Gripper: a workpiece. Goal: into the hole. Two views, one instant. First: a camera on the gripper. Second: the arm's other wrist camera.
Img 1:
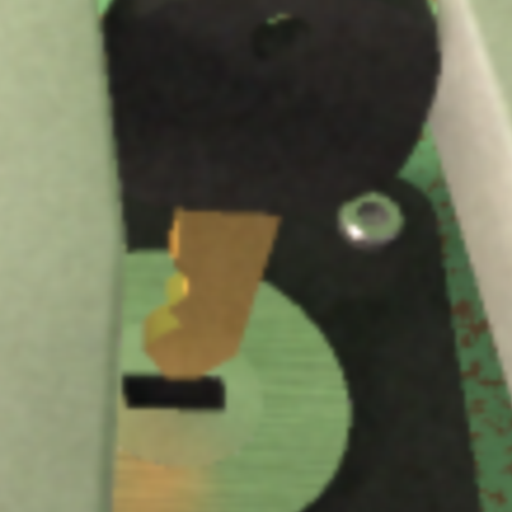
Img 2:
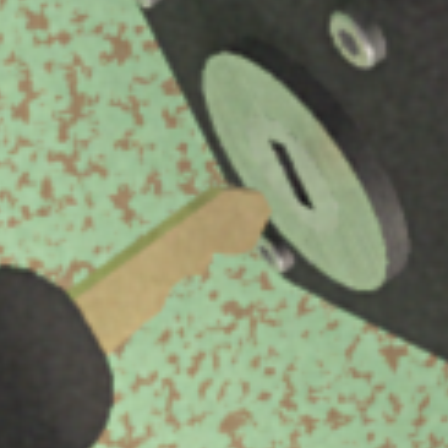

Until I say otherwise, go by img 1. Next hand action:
It's lined up and straight, so push it straight in.

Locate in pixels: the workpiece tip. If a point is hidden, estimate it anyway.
[180, 364]

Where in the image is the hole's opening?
[174, 392]

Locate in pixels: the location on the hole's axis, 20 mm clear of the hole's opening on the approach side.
[223, 219]

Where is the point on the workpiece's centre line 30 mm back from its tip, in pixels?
[260, 82]

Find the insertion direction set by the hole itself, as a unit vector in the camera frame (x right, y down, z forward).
[-0.10, 0.59, 0.80]

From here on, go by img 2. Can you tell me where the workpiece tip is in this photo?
[260, 198]

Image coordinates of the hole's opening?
[292, 174]

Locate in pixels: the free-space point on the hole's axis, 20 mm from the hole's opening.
[110, 306]

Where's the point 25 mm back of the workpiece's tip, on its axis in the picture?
[33, 363]

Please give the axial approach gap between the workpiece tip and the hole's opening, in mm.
3.5 mm

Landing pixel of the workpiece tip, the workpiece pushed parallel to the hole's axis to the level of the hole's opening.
[292, 175]

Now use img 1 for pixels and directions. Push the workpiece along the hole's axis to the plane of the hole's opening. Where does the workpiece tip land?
[172, 392]
